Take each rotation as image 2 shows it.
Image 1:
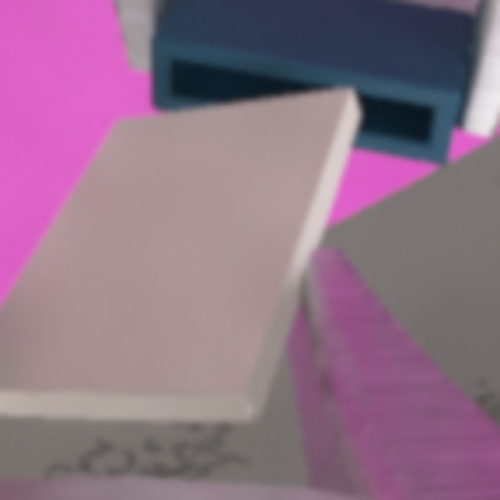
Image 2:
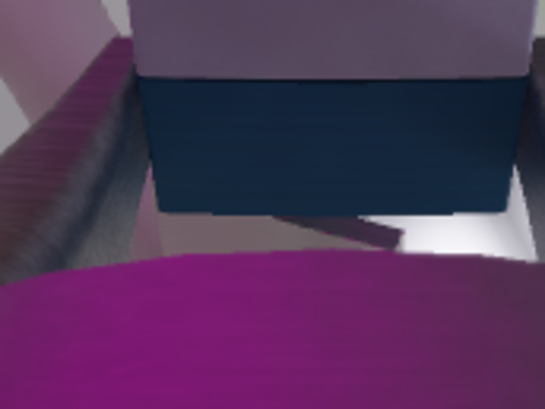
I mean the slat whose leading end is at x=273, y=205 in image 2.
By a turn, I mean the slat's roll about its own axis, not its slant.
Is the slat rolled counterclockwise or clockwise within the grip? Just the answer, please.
Clockwise

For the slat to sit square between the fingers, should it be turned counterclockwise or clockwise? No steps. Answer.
Counterclockwise
